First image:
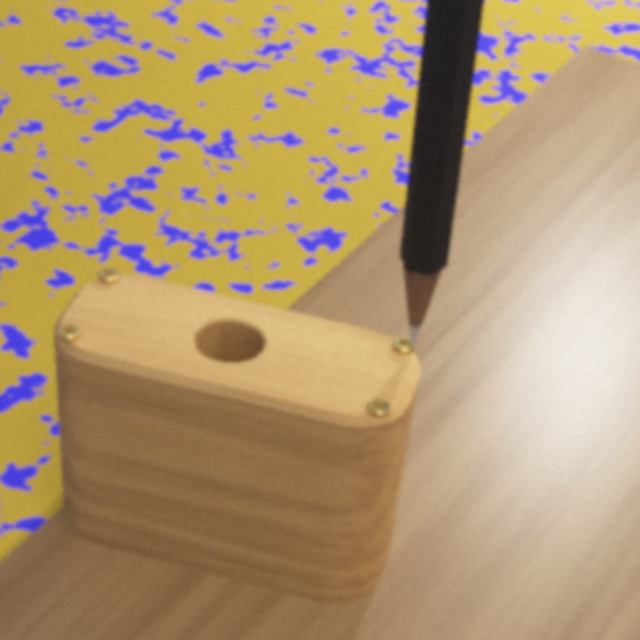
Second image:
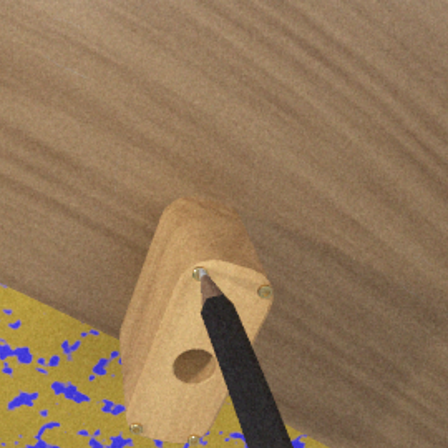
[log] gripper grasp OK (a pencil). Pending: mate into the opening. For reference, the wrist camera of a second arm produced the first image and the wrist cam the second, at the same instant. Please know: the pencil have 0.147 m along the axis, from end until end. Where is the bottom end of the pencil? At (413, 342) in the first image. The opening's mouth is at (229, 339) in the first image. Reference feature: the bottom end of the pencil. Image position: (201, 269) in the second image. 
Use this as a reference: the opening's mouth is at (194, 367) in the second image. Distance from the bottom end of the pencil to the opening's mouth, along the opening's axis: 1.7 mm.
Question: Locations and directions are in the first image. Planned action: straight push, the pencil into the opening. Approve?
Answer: Not yet. Tilt the pencil's tail end 2.1° to the right and 4.5° further from the camera, pivoting on its leading end. Shift the pencil 39.9 mm to the left and 4.2 mm nearer to the camera. Then slide it straight in.
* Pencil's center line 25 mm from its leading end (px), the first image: (424, 248)
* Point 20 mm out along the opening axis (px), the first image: (233, 260)
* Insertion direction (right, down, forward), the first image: [-0.10, 0.70, 0.71]
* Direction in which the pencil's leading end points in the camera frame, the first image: [-0.06, 0.64, 0.76]
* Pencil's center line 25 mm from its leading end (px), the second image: (219, 314)
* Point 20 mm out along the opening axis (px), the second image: (202, 403)
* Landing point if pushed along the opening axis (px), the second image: (200, 267)
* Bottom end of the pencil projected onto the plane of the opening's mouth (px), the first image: (412, 348)
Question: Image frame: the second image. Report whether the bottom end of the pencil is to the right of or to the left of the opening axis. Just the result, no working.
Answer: Right
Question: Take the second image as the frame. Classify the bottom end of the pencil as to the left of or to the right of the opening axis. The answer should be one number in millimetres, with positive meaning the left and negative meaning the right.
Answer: -10.0
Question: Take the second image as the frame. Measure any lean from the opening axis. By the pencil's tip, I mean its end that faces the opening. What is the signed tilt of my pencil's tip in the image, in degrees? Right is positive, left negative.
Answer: -3.5°
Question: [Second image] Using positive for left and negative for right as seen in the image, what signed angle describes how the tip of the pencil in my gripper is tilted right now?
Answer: 3.5°
